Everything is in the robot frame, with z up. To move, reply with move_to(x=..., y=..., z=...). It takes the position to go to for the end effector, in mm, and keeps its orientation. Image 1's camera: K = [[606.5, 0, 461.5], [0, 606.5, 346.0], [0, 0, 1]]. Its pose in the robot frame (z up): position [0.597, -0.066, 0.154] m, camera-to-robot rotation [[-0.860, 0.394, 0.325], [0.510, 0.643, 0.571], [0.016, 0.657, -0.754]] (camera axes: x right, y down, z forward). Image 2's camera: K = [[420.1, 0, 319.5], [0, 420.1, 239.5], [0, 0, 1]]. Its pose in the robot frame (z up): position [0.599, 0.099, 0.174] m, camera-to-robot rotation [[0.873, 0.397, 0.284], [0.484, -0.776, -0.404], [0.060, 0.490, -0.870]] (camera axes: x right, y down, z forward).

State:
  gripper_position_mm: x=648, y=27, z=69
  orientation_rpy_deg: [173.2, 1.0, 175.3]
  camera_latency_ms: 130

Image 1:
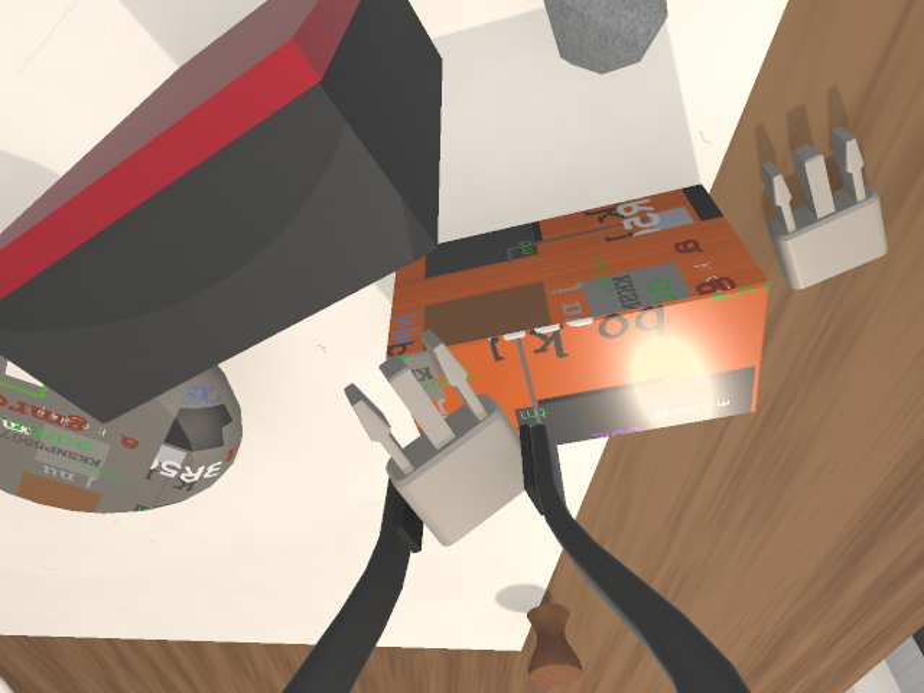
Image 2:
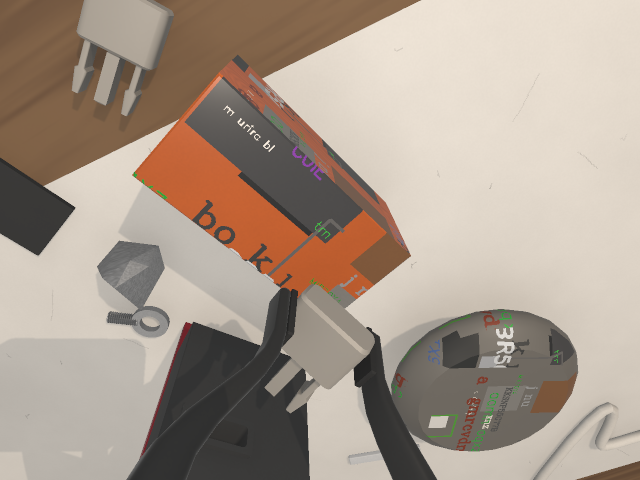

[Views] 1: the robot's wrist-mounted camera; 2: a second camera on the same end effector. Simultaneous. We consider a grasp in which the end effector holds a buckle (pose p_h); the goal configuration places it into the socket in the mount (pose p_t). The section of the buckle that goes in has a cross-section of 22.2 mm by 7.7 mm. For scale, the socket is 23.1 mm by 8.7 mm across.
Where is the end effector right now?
x=648, y=27, z=69
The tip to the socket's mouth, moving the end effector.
move_to(x=639, y=0, z=71)
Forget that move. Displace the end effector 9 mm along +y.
move_to(x=648, y=36, z=69)
